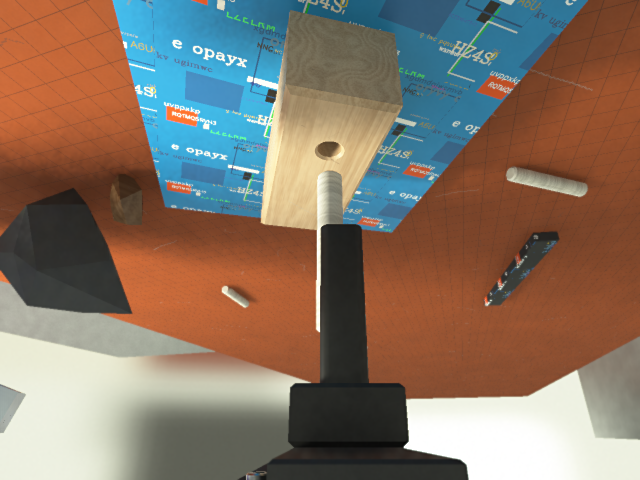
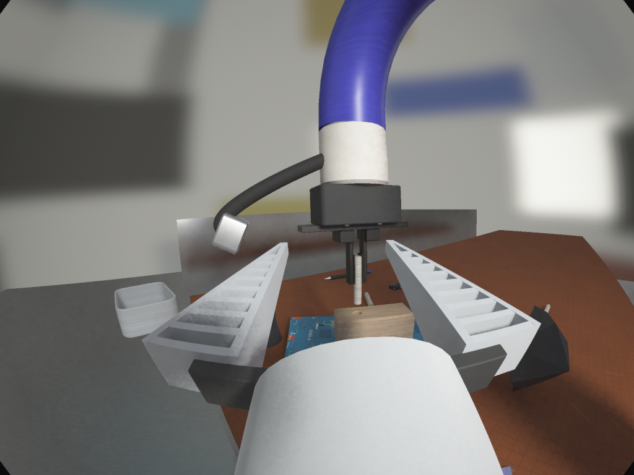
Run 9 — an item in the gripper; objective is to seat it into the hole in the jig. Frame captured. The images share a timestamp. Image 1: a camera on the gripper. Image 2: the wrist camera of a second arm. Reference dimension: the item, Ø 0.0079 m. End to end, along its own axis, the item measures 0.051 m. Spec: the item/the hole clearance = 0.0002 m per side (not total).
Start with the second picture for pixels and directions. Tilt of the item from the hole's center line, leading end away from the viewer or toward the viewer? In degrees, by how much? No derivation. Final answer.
0.0°
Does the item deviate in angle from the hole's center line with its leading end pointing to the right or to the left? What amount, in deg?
0.0°
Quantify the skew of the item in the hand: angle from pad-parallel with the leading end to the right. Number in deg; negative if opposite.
0.0
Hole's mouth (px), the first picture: [329, 151]
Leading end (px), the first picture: [329, 175]
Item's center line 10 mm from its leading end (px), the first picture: [330, 202]
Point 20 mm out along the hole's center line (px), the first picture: [329, 201]
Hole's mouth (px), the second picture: [357, 312]
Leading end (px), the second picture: [357, 303]
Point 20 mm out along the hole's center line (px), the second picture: [357, 295]
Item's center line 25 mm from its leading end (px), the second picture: [357, 281]
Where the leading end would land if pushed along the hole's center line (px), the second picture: [357, 312]
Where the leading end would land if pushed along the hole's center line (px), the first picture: [329, 151]
